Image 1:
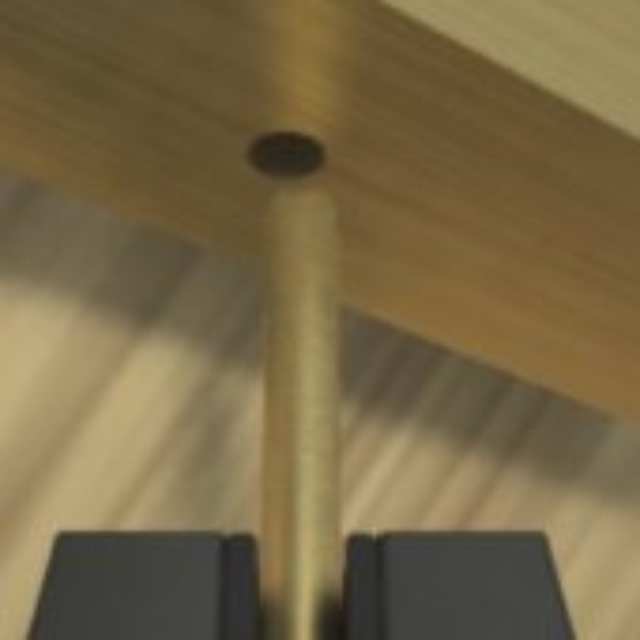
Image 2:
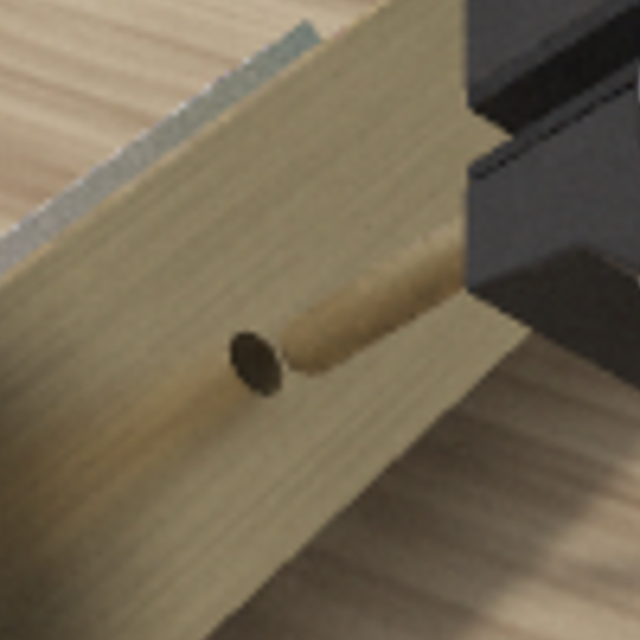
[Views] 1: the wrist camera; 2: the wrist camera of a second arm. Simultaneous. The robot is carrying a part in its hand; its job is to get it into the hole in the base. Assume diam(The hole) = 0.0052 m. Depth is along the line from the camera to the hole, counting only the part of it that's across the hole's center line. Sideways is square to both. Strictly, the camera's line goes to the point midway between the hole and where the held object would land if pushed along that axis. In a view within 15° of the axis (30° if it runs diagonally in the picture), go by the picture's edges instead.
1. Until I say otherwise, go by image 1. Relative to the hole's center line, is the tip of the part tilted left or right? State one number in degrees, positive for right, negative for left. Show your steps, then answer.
Tip at (301, 190)
20 mm back along its center line: (301, 468)
If it were straight, that would be at (301, 468)
The difference has a component of 0.3 px left
At about 17.05 px/mm, that's 0.3 / 17.05 = 0.0 mm
Its tail end leans asin(0.0 / 20) = 0° that way
Final answer: 0
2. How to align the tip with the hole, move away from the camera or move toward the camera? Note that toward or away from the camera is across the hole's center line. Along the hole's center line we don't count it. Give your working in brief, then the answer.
Image 1: tip at (301, 190), hole at (286, 156)
Image 2: tip at (290, 357), hole at (256, 363)
Let g be the gap along the axis, d the offset away from image 1's camera, and s the offset to the right in image 1
s ≈ 1.0 mm
In image 1 it looks 2.3 mm out along the axis: 0.8 g + 0.6 d = 2.3
In image 2 it looks 0.9 mm across the axis (down is positive): 0.74 d - 0.68 s = 0.9
Solving: g = 1.3 mm, d = 2.1 mm
Final answer: toward
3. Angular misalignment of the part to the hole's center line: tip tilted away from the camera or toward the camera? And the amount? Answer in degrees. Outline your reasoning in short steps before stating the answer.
Tip at (301, 190)
20 mm back along its center line: (301, 468)
If it were straight, that would be at (301, 468)
The difference has a component of 0.1 px toward the camera
At about 7.54 px/mm, that's 0.1 / 7.54 = 0.0 mm
Its tail end leans asin(0.0 / 20) = 0° that way
Final answer: 0°
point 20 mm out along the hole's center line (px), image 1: (284, 432)
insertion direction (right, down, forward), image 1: [0.00, -0.84, 0.55]
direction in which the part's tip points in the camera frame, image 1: [0.00, -0.84, 0.55]
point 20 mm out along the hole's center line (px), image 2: (445, 248)
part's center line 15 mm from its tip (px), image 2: (430, 272)
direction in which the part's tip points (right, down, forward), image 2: [-0.77, 0.35, 0.53]
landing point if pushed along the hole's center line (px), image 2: (279, 363)
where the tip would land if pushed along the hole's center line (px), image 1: (301, 175)
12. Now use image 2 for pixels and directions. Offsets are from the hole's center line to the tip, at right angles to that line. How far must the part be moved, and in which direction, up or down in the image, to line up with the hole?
0.9 mm up
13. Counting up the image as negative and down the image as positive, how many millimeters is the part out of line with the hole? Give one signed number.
+0.9 mm
